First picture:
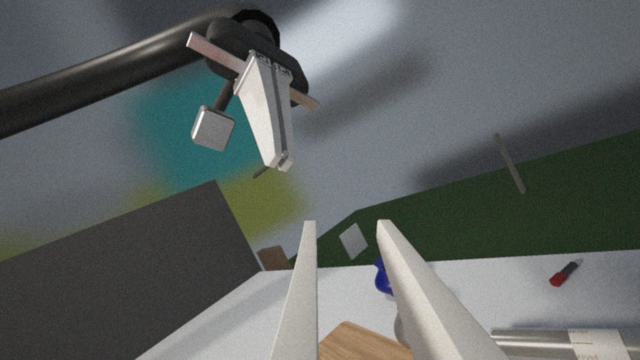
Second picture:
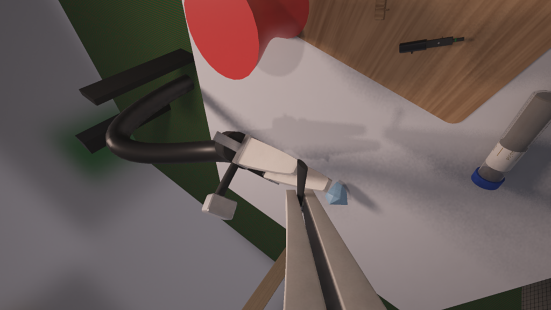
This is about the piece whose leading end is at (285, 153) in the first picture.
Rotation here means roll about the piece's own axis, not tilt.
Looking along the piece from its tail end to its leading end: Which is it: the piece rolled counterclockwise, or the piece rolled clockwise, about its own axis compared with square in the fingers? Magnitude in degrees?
27° counterclockwise
